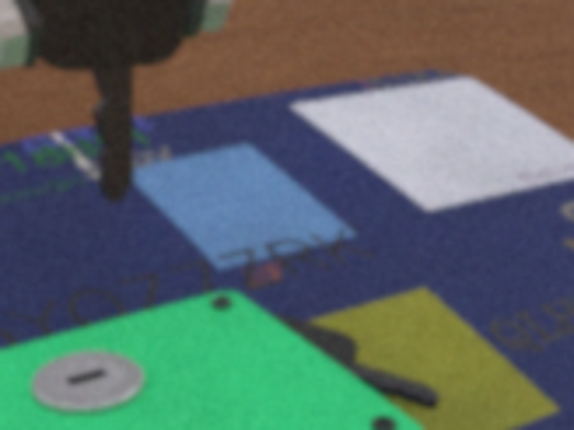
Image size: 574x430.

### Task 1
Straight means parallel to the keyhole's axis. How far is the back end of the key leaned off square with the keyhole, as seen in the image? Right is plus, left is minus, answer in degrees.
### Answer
3°
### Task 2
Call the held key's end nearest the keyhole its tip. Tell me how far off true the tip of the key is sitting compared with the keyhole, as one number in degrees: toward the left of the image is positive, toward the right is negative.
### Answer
3°
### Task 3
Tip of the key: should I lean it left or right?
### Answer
Right.
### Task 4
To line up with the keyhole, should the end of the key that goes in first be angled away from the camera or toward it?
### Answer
away
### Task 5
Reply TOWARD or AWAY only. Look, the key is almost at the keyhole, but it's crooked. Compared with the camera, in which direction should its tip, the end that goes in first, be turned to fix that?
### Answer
AWAY
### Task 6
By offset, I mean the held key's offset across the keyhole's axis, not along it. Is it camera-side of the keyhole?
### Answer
No.
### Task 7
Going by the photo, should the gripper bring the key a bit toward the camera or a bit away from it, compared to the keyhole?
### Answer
A bit toward the camera, 3 mm.
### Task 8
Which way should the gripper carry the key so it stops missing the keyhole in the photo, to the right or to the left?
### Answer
It should carry it to the left.
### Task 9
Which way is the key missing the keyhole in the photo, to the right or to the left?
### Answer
It's missing it to the right.
